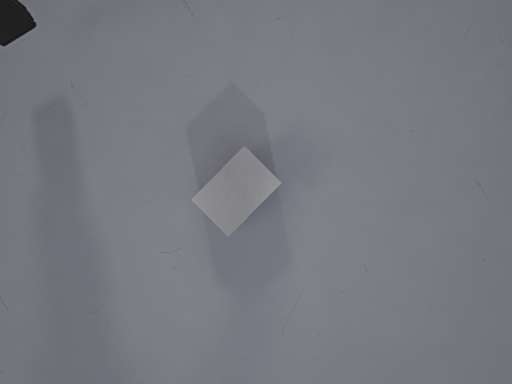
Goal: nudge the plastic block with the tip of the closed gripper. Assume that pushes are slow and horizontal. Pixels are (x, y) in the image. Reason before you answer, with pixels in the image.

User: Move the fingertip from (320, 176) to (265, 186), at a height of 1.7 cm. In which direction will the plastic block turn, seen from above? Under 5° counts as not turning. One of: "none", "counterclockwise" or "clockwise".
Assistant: Center of mass: (237, 191)
The line of the push goes through the center of mass.
That leaves almost no lever to turn it.
Answer: none
